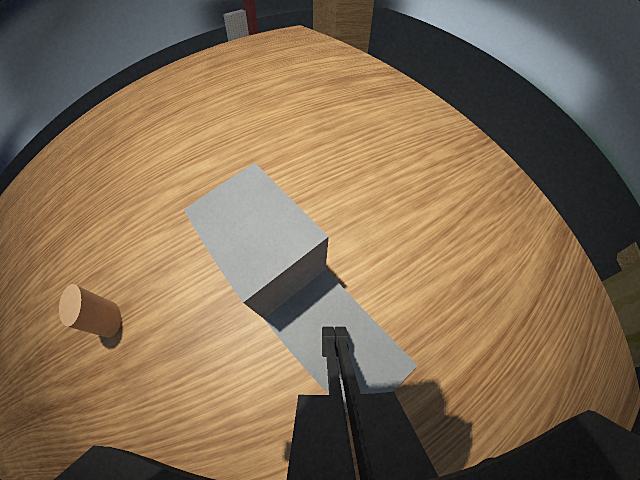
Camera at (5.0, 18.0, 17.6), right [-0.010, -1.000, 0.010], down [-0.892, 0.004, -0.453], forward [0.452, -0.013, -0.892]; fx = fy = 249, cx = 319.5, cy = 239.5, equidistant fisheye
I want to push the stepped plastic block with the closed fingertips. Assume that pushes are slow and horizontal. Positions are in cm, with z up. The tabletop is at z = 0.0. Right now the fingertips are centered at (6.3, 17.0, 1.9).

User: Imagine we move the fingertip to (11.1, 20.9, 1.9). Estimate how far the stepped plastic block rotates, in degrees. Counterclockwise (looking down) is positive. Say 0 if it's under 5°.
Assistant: 0

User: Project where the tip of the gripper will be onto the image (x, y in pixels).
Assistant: (274, 264)

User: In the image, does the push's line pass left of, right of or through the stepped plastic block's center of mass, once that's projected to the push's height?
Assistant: Through it

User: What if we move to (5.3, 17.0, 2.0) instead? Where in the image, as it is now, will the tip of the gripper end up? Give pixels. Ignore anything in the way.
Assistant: (334, 351)

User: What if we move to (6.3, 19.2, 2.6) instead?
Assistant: (297, 335)

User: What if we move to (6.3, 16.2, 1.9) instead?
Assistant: (346, 335)
